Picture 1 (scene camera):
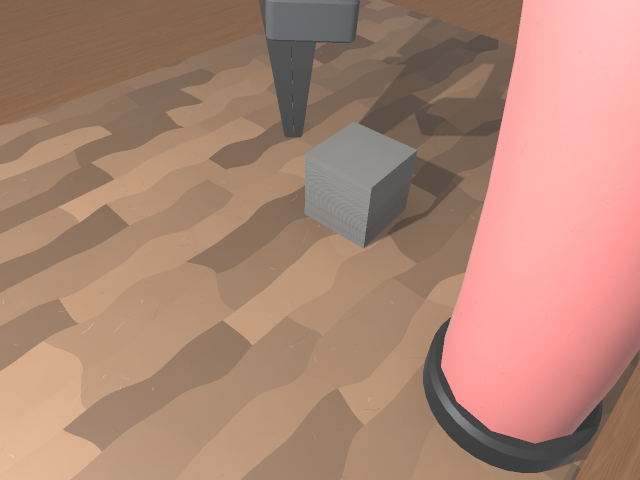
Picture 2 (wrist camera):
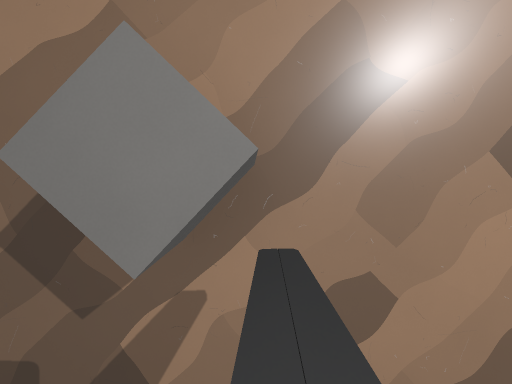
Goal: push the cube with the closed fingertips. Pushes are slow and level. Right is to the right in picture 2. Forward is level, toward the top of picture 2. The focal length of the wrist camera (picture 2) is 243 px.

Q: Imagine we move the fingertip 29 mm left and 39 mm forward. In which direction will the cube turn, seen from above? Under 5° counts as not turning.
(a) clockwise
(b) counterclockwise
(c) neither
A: b

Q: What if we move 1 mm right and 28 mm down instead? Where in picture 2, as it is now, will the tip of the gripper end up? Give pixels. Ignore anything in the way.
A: (271, 236)
